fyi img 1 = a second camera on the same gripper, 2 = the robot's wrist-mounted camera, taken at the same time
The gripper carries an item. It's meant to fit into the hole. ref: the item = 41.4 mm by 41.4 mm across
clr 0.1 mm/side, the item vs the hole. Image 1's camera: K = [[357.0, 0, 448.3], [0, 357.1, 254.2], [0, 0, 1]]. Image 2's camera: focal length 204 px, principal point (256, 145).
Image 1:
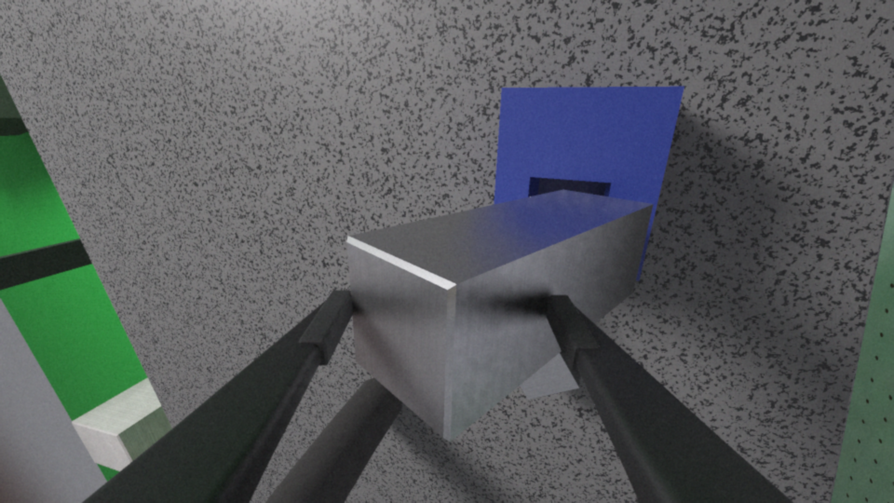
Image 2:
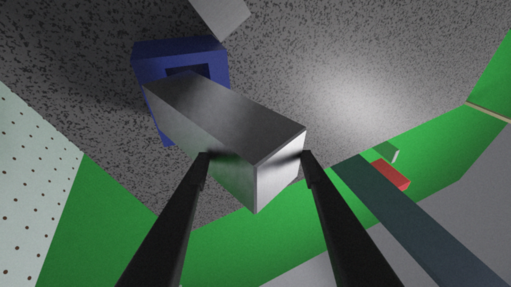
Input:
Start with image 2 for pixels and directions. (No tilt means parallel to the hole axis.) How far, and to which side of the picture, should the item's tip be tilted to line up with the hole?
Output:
24° to the right
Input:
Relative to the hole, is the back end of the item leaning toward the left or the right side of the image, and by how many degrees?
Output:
Toward the right side, 24 degrees
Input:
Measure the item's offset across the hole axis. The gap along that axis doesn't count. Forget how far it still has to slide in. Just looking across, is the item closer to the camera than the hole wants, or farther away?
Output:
closer
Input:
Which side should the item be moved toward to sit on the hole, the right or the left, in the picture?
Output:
right
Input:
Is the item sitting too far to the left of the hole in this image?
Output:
Yes
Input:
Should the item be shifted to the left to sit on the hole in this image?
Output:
No
